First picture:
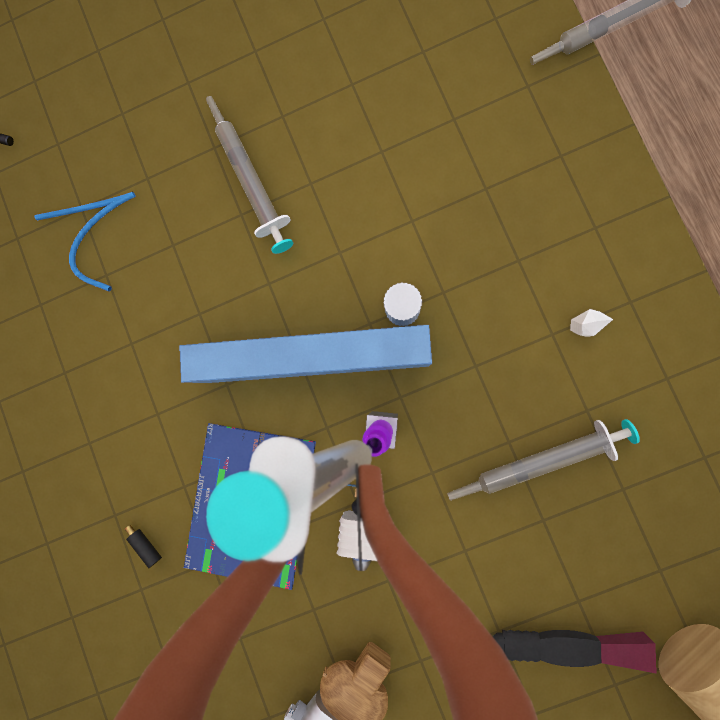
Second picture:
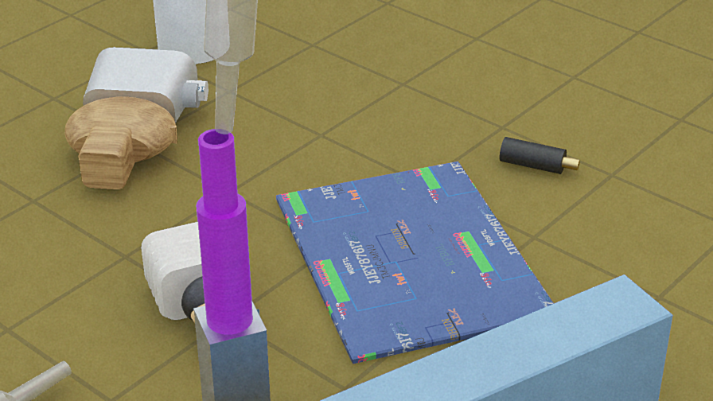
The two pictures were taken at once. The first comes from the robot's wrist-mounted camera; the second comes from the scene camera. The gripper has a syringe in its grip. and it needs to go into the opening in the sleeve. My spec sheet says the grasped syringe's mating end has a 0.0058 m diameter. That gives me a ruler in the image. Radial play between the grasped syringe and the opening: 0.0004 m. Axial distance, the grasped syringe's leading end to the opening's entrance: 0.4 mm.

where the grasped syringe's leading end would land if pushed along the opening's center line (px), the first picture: (366, 450)
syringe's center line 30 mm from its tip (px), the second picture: (230, 25)
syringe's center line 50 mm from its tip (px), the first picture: (336, 466)
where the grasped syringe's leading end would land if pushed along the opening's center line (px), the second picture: (224, 130)
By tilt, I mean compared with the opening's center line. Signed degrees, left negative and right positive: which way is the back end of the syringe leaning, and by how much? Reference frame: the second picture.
+6°
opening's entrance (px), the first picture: (374, 445)
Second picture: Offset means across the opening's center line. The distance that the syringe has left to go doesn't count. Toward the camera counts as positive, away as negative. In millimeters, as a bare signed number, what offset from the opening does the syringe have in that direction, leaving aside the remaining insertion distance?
-3.1
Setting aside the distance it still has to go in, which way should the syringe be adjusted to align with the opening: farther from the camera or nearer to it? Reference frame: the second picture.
Nearer
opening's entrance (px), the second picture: (216, 137)
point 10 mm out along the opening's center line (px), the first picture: (372, 448)
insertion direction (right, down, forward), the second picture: [0.00, 0.81, 0.59]
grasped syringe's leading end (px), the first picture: (366, 450)
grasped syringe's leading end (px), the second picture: (223, 129)
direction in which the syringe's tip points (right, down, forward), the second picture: [-0.11, 0.82, 0.57]
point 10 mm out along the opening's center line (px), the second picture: (213, 104)
